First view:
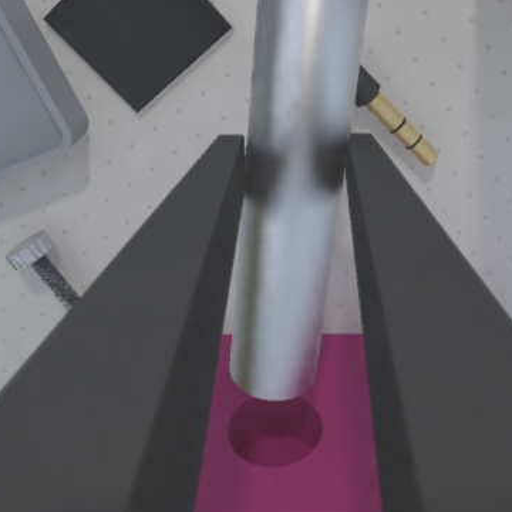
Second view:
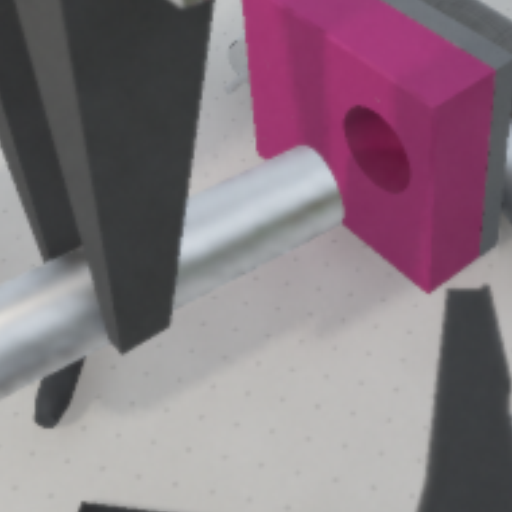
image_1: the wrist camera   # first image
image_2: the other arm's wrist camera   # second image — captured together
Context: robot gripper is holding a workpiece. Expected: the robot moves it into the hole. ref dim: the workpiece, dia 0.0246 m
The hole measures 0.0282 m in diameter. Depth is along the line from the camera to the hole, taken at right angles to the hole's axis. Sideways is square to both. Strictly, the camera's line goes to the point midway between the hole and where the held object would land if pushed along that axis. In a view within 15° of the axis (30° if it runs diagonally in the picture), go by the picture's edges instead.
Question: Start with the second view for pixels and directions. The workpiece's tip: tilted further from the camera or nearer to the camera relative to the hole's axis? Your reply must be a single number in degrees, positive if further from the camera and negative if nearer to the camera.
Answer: -3.8

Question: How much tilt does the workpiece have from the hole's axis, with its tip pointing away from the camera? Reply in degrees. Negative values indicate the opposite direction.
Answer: -3.8

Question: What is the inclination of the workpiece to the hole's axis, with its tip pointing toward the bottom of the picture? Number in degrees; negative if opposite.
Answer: 5.4

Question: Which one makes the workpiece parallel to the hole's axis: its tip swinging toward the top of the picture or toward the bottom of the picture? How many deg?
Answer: up, 5.4°

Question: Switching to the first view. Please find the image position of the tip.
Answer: (273, 368)

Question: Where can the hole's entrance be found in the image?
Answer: (275, 427)

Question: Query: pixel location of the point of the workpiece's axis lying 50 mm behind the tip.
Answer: (290, 210)

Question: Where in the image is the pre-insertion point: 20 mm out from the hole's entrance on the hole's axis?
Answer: (273, 372)

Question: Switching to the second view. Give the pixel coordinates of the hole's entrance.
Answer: (376, 149)

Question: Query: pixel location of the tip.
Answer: (318, 186)

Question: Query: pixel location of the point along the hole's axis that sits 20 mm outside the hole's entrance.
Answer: (322, 183)

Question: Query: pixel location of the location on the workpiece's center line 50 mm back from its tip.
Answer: (153, 266)

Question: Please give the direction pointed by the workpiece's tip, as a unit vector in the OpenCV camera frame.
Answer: [0.82, -0.36, 0.44]

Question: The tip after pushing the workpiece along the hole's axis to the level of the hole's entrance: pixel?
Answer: (376, 149)

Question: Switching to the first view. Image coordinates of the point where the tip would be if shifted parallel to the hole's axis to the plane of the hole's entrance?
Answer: (275, 427)
